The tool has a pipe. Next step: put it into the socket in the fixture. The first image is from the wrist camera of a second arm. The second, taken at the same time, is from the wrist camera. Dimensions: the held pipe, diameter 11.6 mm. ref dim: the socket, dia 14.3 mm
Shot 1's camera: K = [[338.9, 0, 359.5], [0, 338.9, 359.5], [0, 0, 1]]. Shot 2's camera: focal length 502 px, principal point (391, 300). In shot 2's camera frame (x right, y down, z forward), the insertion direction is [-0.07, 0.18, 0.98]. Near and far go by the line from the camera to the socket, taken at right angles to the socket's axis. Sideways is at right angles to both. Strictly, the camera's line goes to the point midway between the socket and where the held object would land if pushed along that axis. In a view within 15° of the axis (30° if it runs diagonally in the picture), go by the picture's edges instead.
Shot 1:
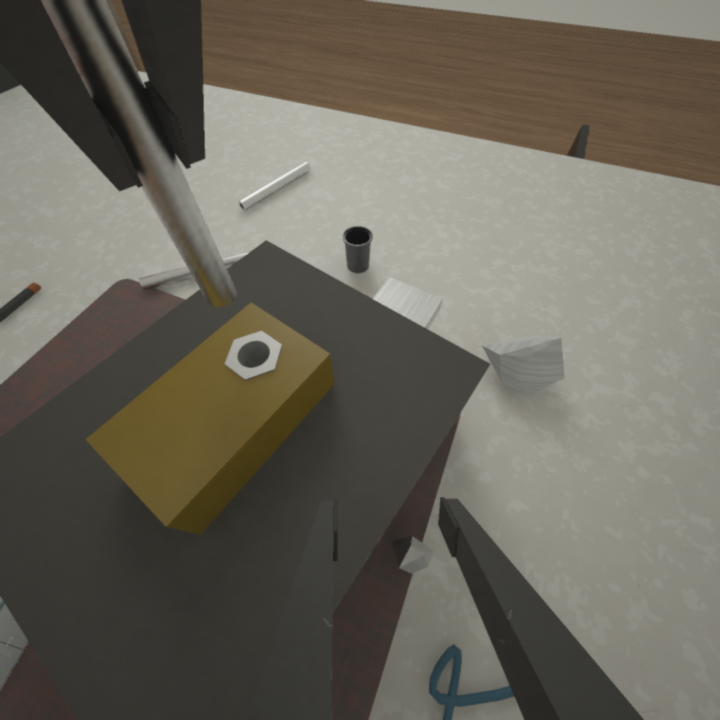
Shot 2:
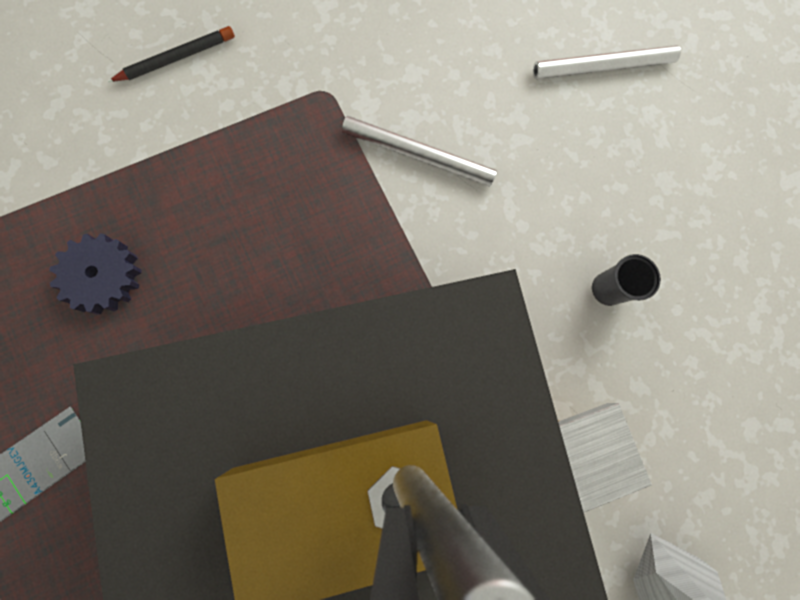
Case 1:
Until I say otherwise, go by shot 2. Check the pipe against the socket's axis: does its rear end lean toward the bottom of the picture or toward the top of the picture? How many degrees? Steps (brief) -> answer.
Tip at (410, 483)
50 mm back along its center line: (434, 522)
If it were straight, that would be at (434, 522)
The difference has a component of 0.0 px toward the bottom of the picture
At about 4.62 px/mm, that's 0.0 / 4.62 = 0.0 mm
Its rear end leans asin(0.0 / 50) = 0° that way
=> 0°
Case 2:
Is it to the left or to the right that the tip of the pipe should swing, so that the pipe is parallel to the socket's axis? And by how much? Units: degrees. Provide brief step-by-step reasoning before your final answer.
Tip at (410, 483)
50 mm back along its center line: (434, 522)
If it were straight, that would be at (434, 522)
The difference has a component of 0.0 px to the left
At about 4.3 px/mm, that's 0.0 / 4.3 = 0.0 mm
Its rear end leans asin(0.0 / 50) = 0° that way
=> 0°
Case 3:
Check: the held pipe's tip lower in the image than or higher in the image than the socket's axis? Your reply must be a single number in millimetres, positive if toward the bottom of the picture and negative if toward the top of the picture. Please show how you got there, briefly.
Tip at (410, 483), socket at (400, 501)
Gap along the axis ≈ 27.4 mm
Pushed straight in, it lands at (402, 470)
Its miss has a component of 30.3 px toward the top of the picture
Scale that way ≈ 2.77 px/mm
Offset = 30.3 / 2.77 = 10.9 mm
=> -10.9
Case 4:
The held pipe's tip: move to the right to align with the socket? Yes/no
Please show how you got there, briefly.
Tip at (410, 483), socket at (400, 501)
Gap along the axis ≈ 27.4 mm
Pushed straight in, it lands at (402, 470)
Its miss has a component of 2.7 px to the right
Scale that way ≈ 2.62 px/mm
Offset = 2.7 / 2.62 = 1.0 mm
=> No
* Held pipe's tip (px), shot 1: (221, 295)
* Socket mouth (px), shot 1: (253, 353)
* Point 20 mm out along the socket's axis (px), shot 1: (239, 325)
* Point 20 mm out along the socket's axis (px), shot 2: (405, 513)
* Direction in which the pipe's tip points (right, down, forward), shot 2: [-0.07, 0.18, 0.98]
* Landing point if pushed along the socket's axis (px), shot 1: (243, 337)
